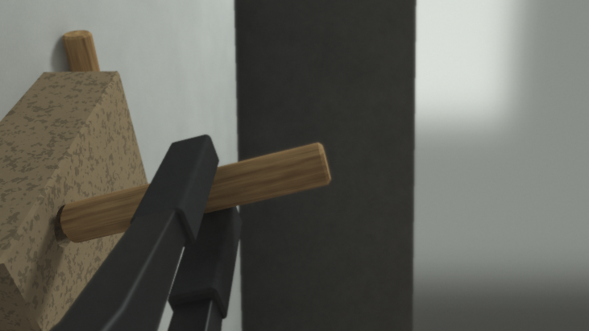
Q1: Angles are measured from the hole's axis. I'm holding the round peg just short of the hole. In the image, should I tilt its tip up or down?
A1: Up

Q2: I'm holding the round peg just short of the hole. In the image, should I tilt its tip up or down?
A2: Up

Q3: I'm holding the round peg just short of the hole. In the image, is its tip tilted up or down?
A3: Down

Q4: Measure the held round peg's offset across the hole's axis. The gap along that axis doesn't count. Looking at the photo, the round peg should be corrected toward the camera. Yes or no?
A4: No

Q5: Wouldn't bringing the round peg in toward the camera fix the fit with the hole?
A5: No

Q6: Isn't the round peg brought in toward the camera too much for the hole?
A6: Yes

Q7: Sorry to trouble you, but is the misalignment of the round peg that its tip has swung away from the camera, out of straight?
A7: Yes

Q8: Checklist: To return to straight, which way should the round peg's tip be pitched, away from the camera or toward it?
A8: The tip should be pitched 7° toward the camera.
